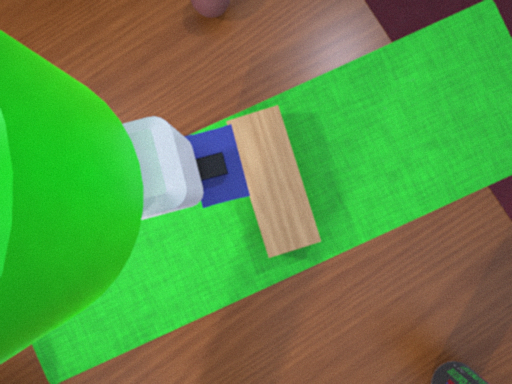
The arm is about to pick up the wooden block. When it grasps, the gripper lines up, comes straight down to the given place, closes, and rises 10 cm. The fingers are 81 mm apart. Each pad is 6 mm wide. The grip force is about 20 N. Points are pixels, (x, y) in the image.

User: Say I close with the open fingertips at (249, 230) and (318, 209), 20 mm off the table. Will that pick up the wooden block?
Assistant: Yes
